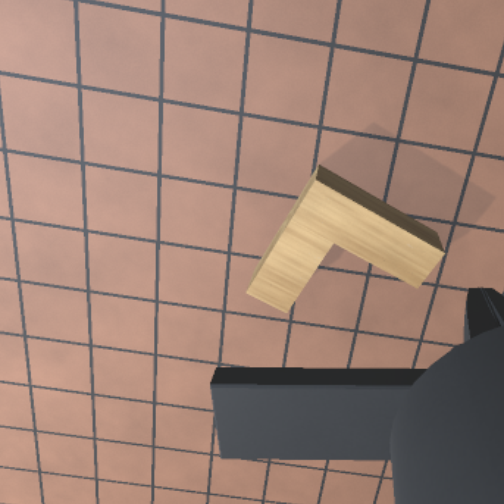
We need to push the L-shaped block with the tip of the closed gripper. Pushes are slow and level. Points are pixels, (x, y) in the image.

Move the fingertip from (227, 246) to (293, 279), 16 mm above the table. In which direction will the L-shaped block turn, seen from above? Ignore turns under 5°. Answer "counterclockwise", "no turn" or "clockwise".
counterclockwise
